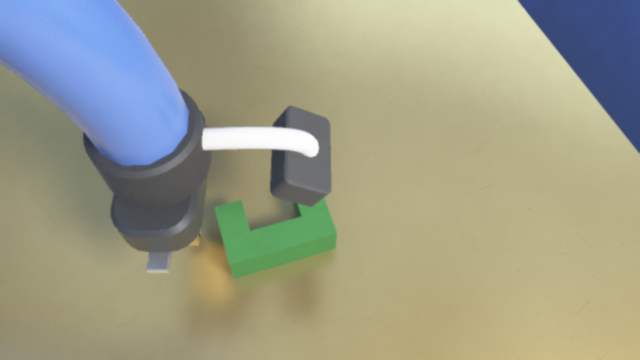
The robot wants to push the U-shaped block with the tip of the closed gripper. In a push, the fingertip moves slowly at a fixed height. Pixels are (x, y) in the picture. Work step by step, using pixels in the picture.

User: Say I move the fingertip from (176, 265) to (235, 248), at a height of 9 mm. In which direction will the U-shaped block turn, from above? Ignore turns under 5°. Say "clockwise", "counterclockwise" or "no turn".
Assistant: Center of mass: (277, 233)
The line of the push goes through the center of mass.
That leaves almost no lever to turn it.
Answer: no turn
